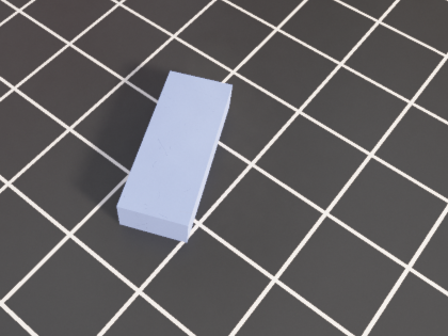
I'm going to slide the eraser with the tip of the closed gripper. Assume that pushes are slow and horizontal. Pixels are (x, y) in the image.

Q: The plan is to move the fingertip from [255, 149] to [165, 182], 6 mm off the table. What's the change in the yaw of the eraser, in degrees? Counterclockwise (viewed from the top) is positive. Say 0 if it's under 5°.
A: -27
